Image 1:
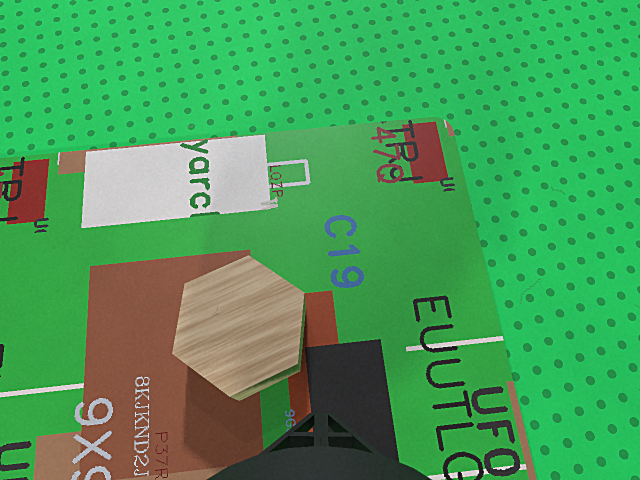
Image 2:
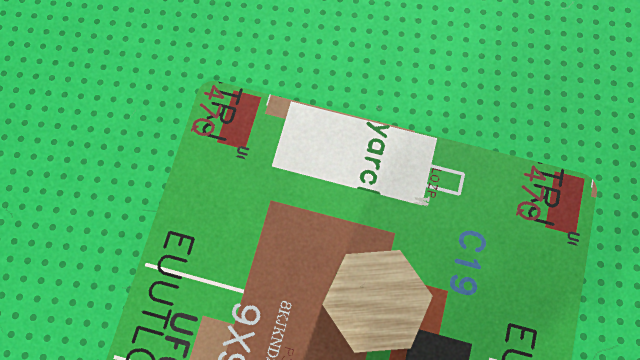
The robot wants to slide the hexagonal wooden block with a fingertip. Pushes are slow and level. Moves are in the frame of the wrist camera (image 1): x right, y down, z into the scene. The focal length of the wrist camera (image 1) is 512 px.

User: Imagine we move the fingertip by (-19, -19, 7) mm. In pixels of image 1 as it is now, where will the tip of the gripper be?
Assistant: (267, 355)

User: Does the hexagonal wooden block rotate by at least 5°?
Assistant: No

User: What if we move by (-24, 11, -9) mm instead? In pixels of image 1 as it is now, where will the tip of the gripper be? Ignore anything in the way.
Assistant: (245, 464)
